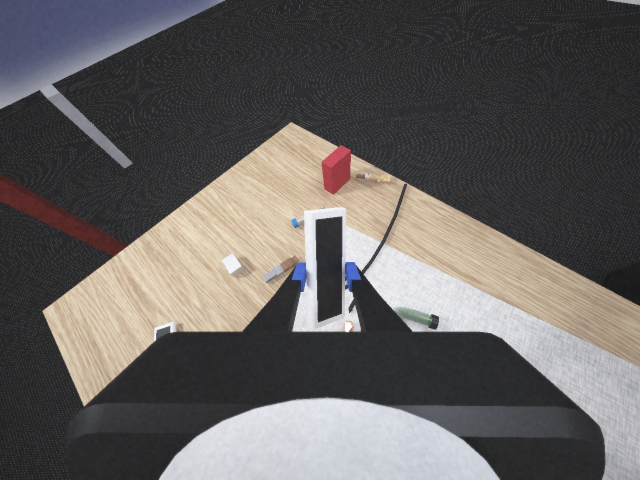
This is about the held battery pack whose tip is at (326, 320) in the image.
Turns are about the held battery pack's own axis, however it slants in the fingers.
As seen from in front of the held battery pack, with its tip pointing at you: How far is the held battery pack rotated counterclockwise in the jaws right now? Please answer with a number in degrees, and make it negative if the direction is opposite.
-31
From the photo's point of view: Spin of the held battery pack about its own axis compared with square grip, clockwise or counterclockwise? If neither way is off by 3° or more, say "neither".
counterclockwise
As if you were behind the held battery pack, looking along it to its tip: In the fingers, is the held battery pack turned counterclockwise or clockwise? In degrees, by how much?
31° counterclockwise
